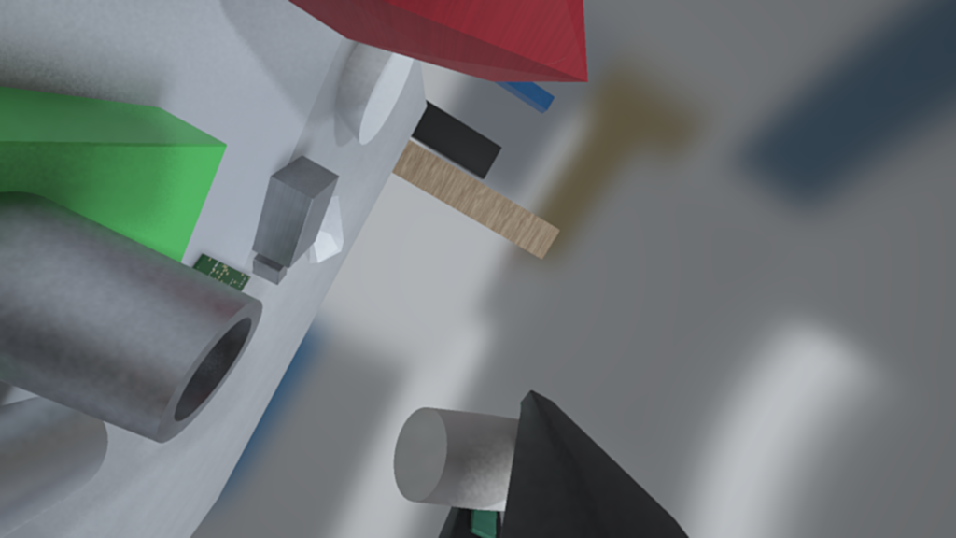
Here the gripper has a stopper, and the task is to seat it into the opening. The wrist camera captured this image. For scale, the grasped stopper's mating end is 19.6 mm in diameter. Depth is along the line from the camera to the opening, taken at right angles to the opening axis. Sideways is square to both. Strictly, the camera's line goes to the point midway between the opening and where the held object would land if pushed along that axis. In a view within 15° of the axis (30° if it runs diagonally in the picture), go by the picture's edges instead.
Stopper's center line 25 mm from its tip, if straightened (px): (523, 498)
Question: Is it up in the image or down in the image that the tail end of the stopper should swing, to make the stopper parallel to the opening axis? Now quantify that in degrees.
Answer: Down, 12 degrees
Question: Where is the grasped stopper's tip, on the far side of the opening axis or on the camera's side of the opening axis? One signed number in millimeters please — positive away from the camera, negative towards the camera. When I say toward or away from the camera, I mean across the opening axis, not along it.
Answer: -1
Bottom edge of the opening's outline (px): (178, 421)
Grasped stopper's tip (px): (418, 452)
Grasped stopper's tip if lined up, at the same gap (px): (416, 454)
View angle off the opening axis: 77 degrees
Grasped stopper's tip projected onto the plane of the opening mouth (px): (218, 363)
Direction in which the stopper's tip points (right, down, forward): [-0.71, -0.37, -0.60]
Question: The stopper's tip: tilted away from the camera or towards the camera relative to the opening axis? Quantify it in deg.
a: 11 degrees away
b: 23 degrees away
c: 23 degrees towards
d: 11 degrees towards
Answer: c
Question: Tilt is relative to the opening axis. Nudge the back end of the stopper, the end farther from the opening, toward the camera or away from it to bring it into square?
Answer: Toward the camera
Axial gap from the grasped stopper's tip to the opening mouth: 41 mm
